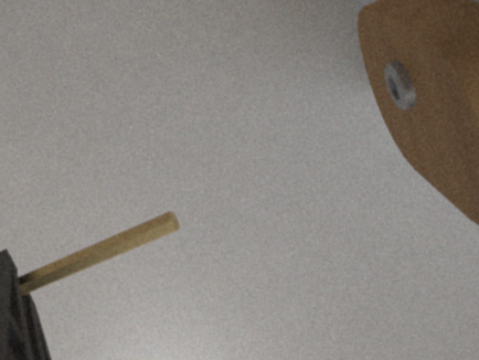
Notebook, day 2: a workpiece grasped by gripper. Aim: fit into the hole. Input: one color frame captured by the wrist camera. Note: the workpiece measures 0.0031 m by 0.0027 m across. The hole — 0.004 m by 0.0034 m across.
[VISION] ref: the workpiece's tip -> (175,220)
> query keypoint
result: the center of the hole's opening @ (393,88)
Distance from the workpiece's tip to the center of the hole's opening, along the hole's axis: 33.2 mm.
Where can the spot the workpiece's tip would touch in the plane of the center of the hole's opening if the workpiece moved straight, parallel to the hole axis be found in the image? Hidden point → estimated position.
(422,121)
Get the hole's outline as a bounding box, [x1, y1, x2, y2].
[387, 75, 399, 101]
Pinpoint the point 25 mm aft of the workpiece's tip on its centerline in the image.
(27,283)
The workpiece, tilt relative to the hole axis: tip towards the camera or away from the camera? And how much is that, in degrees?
towards, 17 degrees
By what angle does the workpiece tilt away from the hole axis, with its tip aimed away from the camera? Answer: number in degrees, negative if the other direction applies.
-17
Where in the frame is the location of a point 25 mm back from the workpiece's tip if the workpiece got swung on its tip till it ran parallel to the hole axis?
(8,286)
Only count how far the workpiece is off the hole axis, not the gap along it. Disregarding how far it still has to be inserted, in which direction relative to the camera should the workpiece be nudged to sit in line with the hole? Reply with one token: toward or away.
away
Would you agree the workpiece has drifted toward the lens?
Yes
